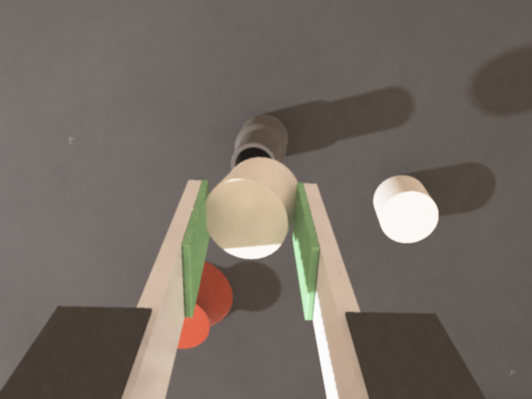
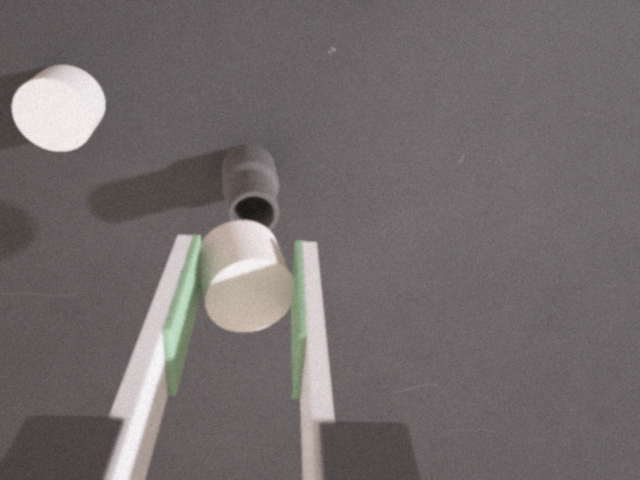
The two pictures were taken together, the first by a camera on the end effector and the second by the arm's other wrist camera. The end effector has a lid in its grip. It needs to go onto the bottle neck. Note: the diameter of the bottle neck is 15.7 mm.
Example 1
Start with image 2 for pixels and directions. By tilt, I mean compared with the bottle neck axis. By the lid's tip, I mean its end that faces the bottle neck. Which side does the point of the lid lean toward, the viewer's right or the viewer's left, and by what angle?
The viewer's left, 9°
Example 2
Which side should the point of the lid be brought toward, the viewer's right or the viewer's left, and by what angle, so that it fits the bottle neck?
The viewer's right, 9°
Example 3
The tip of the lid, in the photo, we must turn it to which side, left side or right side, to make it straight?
right
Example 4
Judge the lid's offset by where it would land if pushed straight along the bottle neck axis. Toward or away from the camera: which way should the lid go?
Away from the camera
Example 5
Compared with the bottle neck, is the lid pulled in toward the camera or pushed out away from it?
Pulled in
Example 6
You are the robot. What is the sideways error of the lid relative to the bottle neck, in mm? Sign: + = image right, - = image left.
-5 mm
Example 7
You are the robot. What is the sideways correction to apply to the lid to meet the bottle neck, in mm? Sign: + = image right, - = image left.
+5 mm
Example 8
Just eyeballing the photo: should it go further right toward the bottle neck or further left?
It should go further right.
